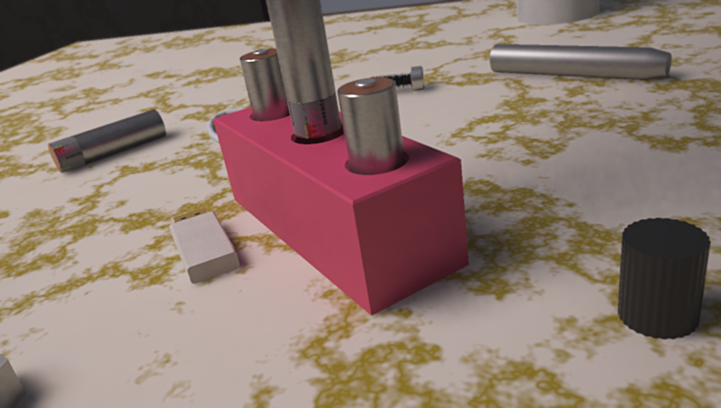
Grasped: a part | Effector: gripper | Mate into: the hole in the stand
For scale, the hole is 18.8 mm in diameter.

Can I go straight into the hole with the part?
Yes. It's lined up and straight, so slide it straight in.
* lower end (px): (317,129)
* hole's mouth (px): (318,133)
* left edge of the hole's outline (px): (294,137)
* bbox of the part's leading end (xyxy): [294, 121, 341, 138]
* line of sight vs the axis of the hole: 70°
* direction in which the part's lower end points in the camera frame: [0.14, 0.88, 0.45]
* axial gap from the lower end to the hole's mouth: 1 mm
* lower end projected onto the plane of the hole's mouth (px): (318,133)
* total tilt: 0°
